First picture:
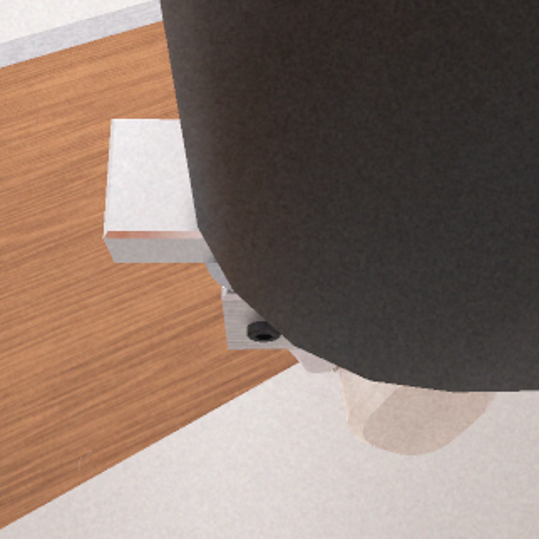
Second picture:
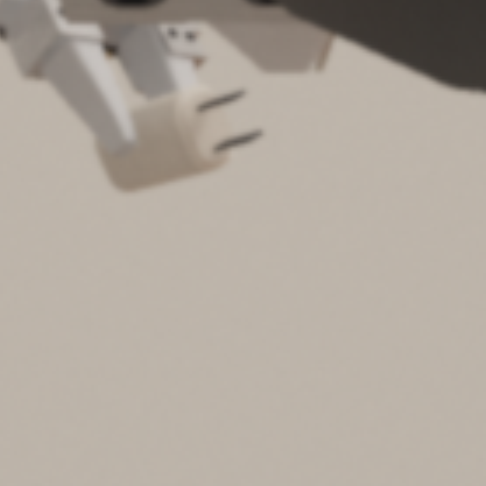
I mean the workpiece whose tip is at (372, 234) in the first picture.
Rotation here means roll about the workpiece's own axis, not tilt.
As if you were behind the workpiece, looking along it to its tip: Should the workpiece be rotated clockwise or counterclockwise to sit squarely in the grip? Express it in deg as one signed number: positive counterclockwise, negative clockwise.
25.8
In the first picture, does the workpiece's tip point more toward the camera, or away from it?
Away
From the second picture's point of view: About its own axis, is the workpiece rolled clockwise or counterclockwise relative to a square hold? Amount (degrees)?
Counterclockwise, 25.8°
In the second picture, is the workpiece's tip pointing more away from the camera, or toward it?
Toward
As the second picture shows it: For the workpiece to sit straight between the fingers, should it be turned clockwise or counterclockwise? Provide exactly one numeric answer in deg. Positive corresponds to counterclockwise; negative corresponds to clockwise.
-25.8
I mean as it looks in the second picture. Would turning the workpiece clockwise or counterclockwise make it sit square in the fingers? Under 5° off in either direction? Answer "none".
Clockwise
